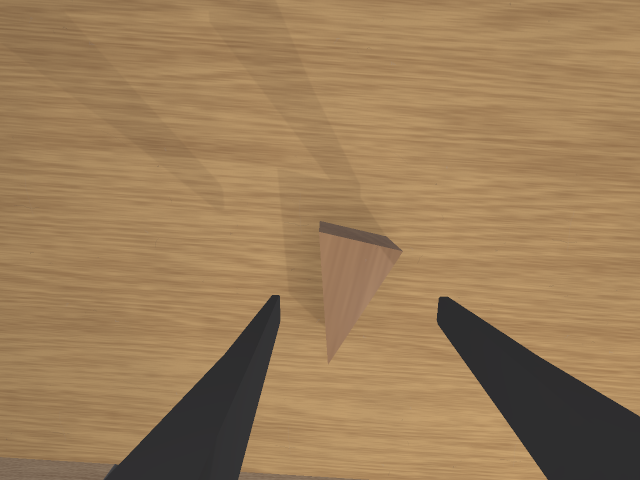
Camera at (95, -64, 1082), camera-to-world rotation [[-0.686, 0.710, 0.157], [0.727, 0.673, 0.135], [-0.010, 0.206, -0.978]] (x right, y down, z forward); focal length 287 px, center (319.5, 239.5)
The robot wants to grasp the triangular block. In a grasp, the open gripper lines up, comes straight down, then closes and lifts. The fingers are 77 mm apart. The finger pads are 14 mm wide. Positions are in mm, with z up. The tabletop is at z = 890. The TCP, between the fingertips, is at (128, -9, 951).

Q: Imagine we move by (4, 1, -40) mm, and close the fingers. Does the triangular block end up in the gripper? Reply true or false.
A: true

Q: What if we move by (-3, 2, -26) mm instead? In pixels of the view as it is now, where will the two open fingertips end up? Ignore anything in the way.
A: (292, 287) and (426, 288)

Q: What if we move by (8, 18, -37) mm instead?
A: (301, 308) and (424, 309)
